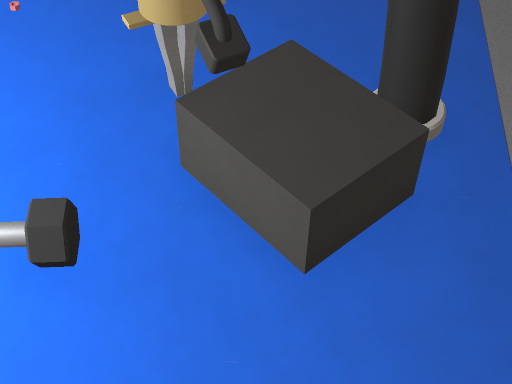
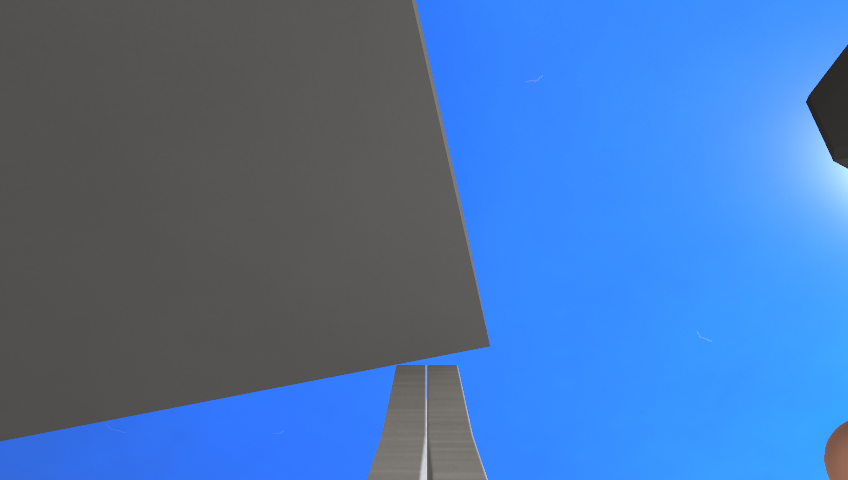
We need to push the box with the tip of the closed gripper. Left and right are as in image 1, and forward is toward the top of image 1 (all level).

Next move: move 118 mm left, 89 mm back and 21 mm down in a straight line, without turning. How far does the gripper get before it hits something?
All the way
